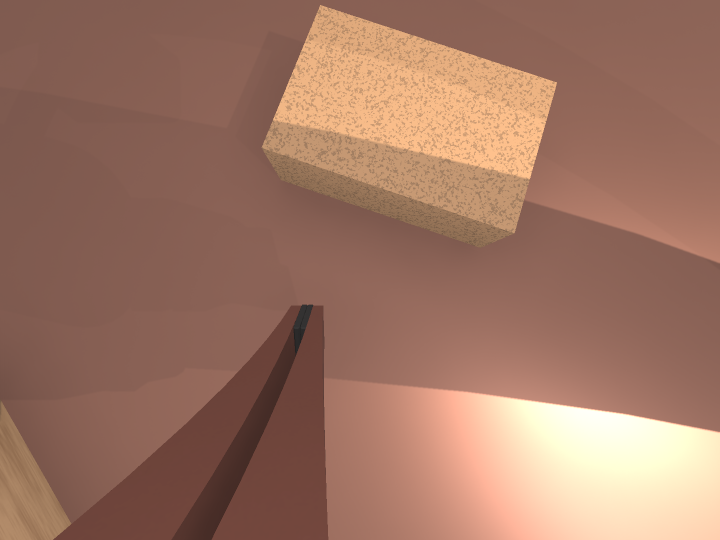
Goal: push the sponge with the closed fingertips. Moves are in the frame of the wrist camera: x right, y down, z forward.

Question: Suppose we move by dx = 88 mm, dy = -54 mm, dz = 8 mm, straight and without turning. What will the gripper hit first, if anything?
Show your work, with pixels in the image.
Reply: Path of the gripper's tip: (308, 322) to (507, 199)
Height above the table: 21 mm to 21 mm
After 69 mm, a finger hits the sponge at (462, 219).
Answer: The sponge
